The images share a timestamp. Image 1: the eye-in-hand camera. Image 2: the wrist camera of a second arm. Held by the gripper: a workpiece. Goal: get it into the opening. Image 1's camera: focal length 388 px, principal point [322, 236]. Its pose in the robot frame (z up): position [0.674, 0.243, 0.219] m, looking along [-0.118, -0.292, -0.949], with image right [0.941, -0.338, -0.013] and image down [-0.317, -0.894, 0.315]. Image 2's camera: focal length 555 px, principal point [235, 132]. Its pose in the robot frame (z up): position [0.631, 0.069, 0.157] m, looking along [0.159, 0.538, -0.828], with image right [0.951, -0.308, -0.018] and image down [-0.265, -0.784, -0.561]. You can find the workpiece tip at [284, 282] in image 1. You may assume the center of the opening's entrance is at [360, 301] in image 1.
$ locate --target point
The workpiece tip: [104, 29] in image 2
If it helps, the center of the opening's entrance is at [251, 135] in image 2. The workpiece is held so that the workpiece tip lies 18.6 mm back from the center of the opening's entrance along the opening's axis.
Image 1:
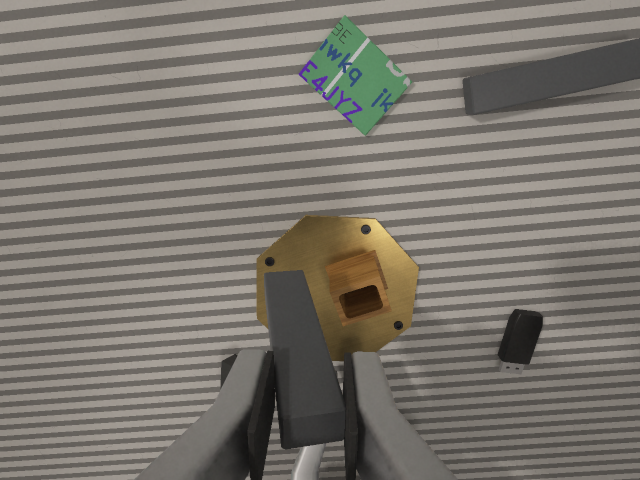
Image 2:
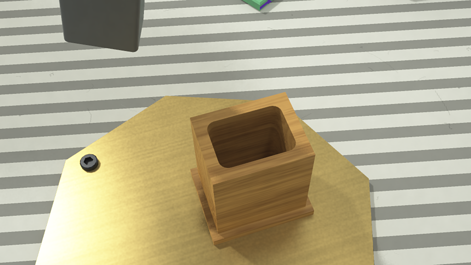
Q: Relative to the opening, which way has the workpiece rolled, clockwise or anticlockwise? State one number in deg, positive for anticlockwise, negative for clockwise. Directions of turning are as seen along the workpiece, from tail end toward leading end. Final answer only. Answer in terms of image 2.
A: -21
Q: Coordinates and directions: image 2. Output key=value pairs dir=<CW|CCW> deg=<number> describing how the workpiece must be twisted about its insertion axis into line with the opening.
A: dir=CCW deg=21
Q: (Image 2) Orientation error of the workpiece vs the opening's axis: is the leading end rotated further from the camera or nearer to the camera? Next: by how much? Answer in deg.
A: 7° further
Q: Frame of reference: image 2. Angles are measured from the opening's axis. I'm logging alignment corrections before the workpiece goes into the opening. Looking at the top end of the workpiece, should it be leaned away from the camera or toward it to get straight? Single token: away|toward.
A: away
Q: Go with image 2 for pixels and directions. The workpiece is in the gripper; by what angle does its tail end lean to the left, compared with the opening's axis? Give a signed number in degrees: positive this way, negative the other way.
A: -11
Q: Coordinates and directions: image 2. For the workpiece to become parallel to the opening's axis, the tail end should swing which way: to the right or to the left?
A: left
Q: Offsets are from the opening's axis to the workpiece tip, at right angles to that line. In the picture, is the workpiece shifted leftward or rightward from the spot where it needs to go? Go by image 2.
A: It's shifted leftward.
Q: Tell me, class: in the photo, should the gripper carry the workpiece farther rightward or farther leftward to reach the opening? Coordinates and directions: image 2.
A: It should carry it farther rightward.
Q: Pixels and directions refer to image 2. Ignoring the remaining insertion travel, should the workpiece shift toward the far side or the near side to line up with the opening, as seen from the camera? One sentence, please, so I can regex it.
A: It should shift toward the near side.
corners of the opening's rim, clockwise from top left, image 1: [337, 295], [375, 283], [384, 308], [346, 319]
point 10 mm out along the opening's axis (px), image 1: [362, 311]
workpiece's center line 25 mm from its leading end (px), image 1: [290, 312]
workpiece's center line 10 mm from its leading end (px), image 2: [104, 3]
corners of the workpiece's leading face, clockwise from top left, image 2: [75, 7], [141, 18], [135, 52], [66, 41]
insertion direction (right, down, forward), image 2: [0.02, 0.56, 0.83]
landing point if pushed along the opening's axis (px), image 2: [118, 76]
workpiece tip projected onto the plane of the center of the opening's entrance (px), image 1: [287, 266]
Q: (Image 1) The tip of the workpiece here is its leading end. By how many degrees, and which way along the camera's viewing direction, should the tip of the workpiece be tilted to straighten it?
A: 4° away from the camera
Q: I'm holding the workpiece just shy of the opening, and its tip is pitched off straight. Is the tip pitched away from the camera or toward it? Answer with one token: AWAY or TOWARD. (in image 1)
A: TOWARD
